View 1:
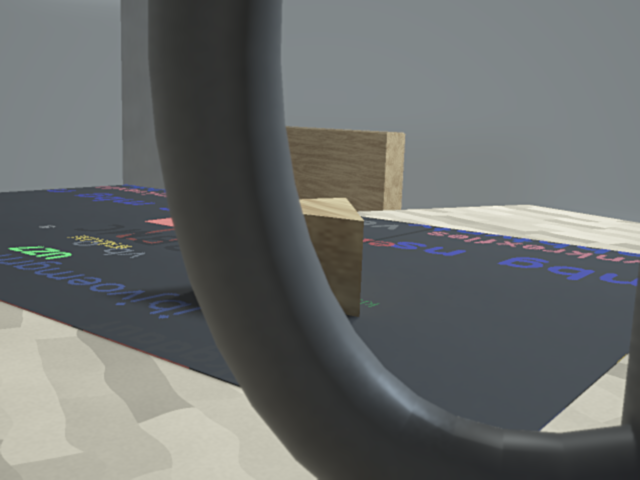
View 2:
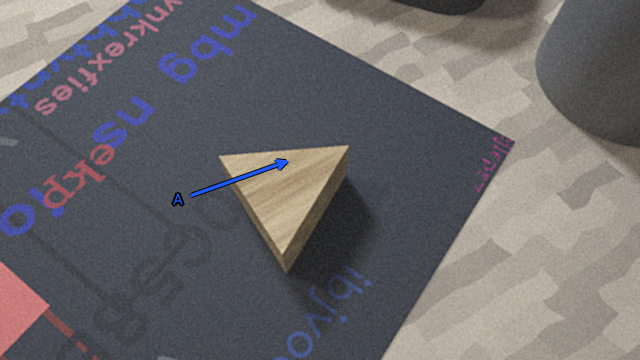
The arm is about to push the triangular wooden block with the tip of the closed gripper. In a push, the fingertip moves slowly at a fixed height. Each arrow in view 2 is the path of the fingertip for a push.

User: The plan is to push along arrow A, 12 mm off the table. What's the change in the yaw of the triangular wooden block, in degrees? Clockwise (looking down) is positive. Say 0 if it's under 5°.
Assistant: 59
